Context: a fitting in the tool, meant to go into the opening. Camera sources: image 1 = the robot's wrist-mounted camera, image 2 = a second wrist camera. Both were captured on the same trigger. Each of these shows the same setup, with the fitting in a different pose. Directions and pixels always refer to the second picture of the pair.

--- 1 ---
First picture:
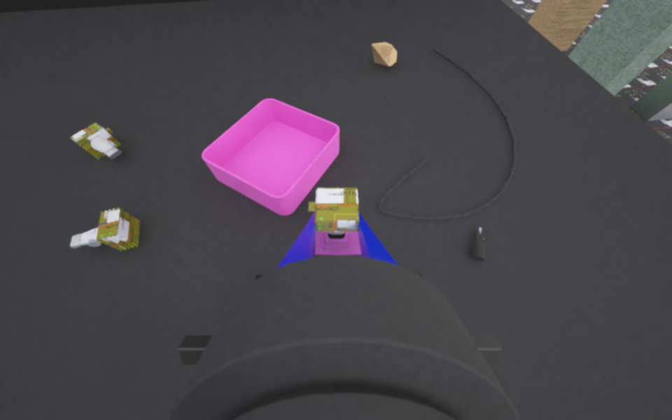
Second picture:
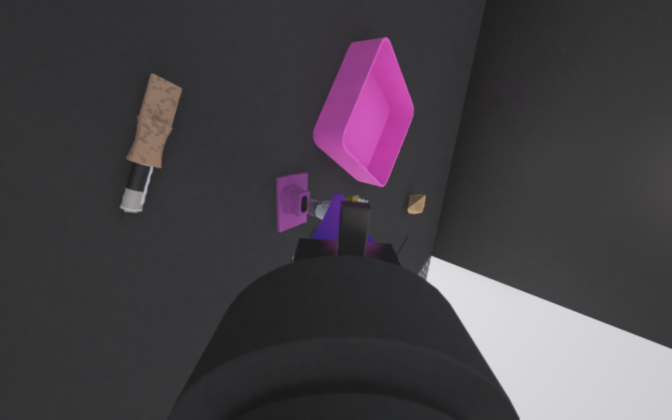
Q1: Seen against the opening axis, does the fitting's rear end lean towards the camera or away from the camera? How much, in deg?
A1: 0 degrees
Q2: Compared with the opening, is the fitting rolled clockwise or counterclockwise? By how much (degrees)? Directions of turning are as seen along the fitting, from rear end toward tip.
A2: 0 degrees
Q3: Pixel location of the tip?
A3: (310, 206)
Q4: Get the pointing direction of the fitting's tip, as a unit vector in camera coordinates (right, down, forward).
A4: [-0.78, -0.28, 0.56]

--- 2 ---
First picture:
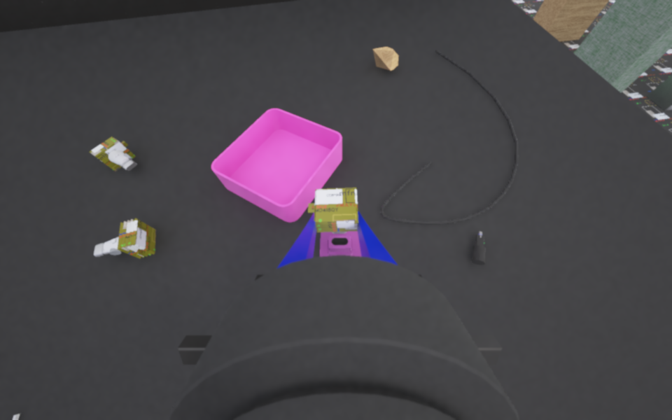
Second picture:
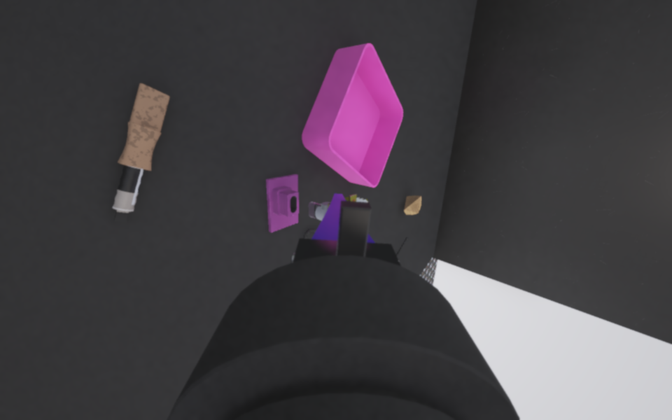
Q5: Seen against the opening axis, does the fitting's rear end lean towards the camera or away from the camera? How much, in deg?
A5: 2 degrees towards
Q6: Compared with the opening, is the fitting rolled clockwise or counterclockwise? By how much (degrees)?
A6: 0 degrees
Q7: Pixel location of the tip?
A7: (310, 209)
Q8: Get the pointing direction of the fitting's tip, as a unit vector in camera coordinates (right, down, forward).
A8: [-0.77, -0.21, 0.61]

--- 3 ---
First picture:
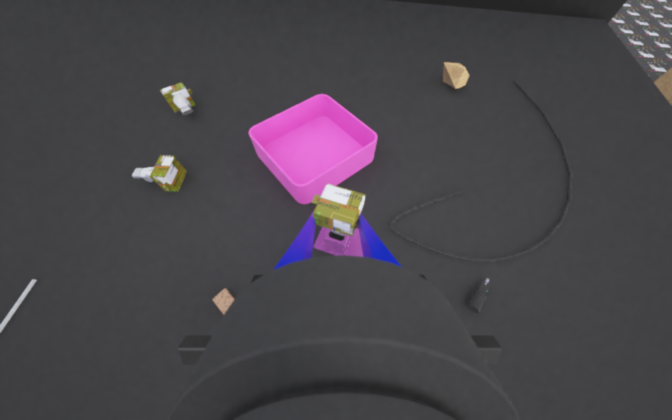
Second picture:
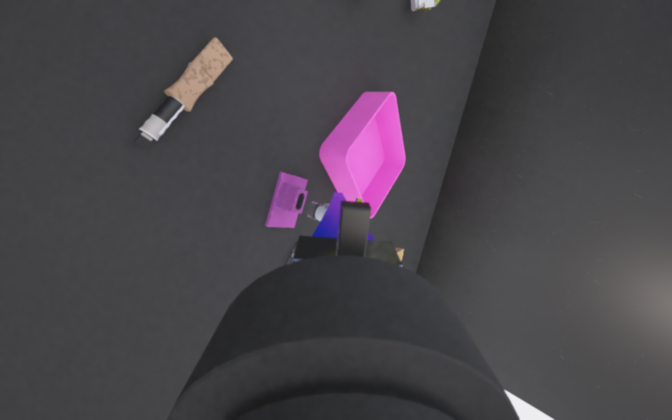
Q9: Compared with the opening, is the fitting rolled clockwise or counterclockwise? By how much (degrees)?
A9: 0 degrees
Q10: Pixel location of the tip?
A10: (310, 209)
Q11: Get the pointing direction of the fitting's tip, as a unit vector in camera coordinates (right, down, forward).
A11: [-0.78, -0.27, 0.57]

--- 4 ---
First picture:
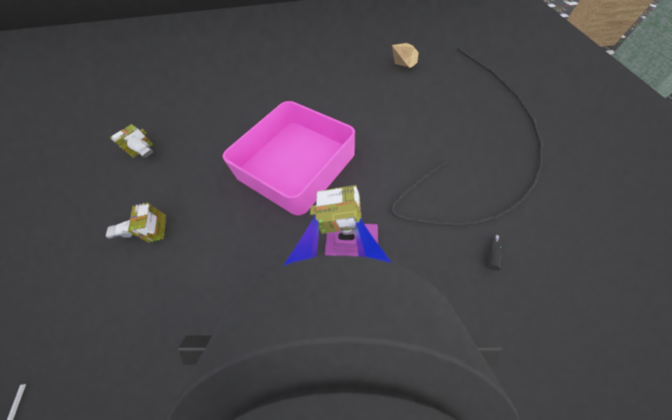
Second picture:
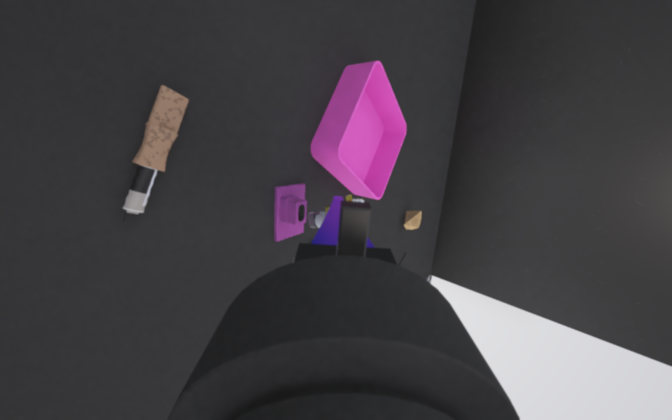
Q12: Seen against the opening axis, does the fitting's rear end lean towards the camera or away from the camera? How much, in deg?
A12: 6 degrees towards
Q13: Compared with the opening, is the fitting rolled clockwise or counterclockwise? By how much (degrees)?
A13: 4 degrees counterclockwise
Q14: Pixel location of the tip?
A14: (310, 219)
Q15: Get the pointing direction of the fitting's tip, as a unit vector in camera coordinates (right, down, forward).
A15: [-0.78, -0.01, 0.63]

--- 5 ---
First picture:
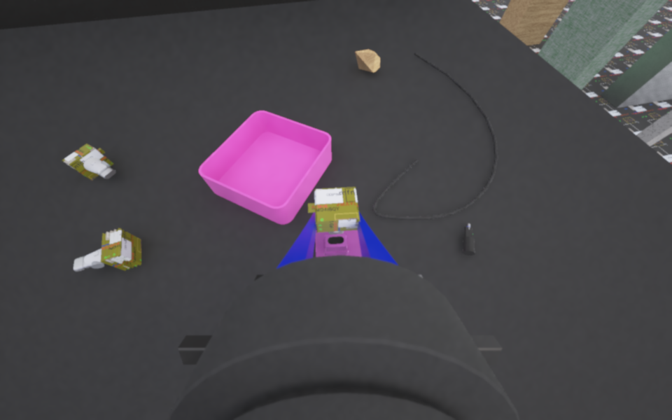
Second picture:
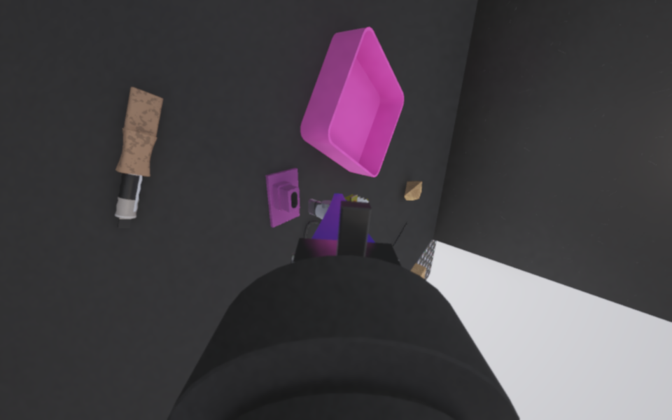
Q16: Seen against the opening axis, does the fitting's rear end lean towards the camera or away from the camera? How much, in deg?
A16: 0 degrees
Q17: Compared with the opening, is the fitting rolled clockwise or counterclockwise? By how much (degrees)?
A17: 0 degrees
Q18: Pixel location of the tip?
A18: (310, 206)
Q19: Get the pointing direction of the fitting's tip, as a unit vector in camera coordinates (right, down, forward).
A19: [-0.78, -0.28, 0.56]
